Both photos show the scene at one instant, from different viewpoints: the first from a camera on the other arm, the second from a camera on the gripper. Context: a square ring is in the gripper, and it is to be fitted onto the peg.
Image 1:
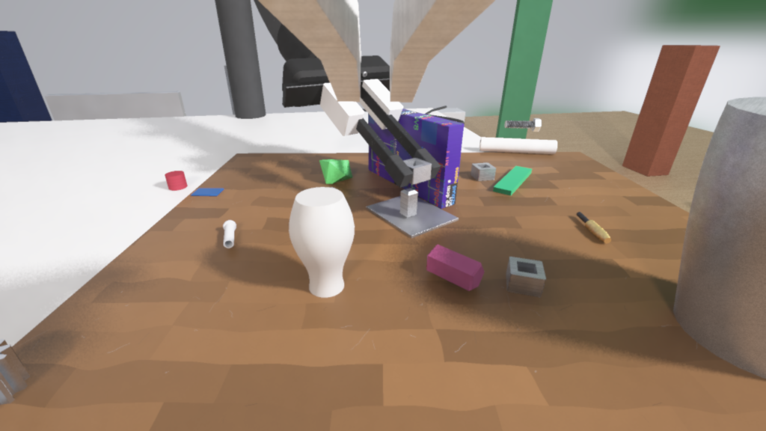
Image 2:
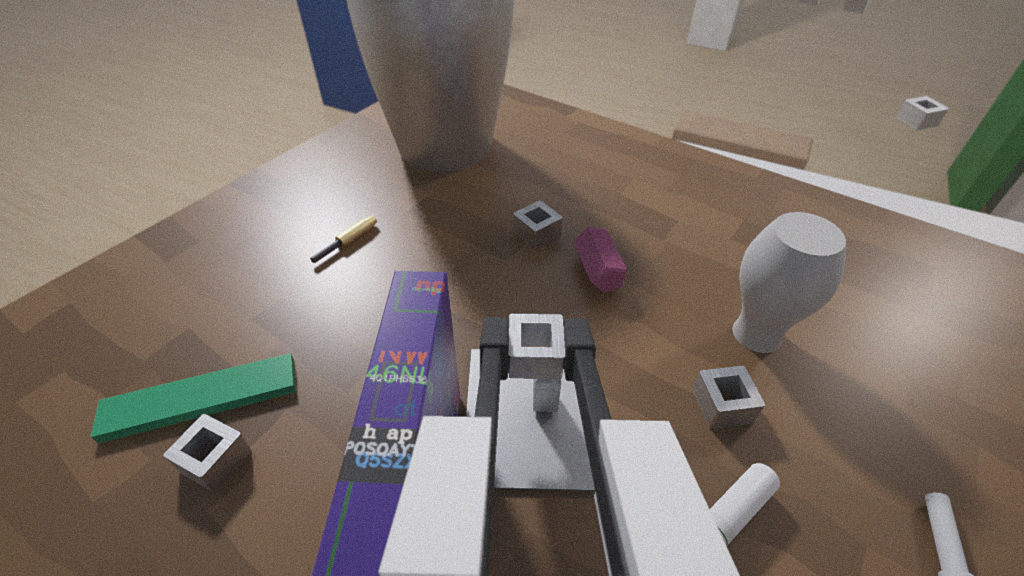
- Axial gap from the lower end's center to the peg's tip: 8.2 mm

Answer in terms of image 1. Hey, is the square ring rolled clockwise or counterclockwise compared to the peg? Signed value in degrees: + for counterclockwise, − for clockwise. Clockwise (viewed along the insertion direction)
0

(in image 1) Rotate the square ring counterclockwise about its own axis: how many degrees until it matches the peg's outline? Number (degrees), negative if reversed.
0
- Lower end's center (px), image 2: x=534, y=357
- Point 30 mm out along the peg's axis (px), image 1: x=410, y=153
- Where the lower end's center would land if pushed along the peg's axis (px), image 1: x=413, y=188
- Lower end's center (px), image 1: x=414, y=178
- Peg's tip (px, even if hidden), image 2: x=548, y=369
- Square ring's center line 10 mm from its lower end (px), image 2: x=536, y=340

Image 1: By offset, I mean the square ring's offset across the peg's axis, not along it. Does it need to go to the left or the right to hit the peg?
left

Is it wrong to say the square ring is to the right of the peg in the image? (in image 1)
No
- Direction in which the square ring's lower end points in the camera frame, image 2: [0.00, 0.70, 0.71]
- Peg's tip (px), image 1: x=409, y=189
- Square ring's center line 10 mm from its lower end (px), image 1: x=414, y=166

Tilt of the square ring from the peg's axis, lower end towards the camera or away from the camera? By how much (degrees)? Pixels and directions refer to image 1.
0°
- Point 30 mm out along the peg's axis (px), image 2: x=552, y=316
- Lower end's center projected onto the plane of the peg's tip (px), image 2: x=534, y=371

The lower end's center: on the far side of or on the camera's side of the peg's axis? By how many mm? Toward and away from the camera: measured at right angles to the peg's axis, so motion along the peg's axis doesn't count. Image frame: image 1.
Far side, 4.0 mm

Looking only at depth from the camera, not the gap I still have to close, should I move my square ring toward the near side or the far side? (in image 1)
Toward the near side.

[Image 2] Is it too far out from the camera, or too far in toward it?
Too far in toward the camera, 1.2 mm.

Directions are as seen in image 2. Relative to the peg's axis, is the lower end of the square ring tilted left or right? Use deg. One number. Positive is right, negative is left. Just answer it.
0
